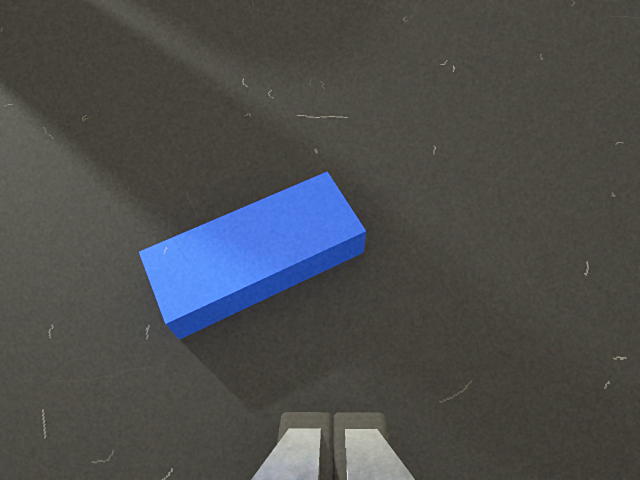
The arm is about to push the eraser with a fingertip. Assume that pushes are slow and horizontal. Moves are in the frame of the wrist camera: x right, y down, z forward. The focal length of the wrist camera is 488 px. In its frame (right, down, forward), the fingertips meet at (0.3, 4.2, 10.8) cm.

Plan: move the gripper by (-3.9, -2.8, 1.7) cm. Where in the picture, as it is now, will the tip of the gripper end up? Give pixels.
(178, 295)

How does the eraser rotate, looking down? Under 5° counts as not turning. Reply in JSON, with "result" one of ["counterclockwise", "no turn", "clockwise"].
{"result": "clockwise"}
